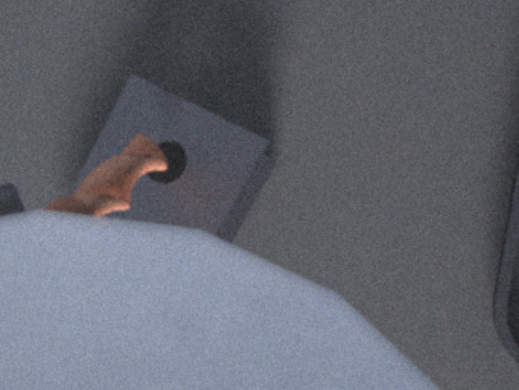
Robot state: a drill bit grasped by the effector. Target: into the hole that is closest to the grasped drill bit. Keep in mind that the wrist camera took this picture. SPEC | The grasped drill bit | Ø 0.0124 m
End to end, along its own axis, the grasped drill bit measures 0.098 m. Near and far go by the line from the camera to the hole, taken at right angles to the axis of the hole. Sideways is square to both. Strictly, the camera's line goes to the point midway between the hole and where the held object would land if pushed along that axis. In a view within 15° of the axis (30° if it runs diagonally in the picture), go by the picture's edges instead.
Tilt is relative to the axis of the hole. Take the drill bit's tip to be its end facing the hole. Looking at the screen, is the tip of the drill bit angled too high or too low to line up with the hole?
Too high
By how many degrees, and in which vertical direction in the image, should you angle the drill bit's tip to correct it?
21° down
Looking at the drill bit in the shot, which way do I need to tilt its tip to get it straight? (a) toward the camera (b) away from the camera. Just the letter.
a
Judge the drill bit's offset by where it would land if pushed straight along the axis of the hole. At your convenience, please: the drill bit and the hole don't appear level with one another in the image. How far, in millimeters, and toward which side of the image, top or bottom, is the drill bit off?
Toward the top, 0.8 mm
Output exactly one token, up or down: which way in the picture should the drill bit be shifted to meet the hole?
down
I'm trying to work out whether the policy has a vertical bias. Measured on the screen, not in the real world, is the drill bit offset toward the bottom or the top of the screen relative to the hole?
Top
